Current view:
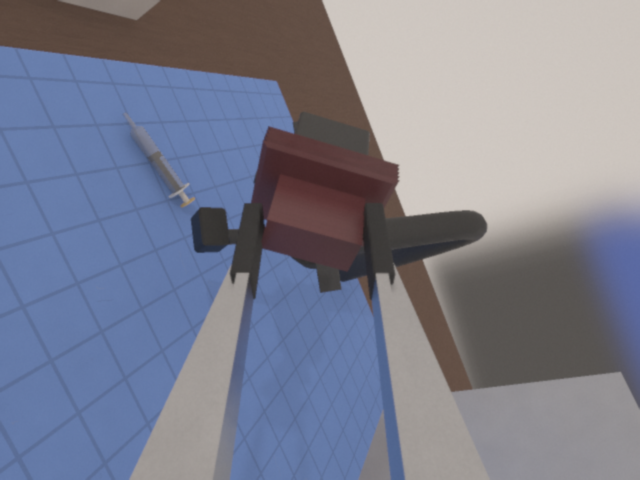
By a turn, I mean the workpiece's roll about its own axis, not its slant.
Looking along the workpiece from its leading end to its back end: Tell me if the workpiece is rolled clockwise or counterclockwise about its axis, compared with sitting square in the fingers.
Counterclockwise
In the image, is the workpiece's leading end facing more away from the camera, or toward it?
Away
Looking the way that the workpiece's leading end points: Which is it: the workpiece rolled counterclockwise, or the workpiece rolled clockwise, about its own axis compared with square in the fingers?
Clockwise
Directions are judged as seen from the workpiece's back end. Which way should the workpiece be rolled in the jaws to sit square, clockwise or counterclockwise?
Counterclockwise
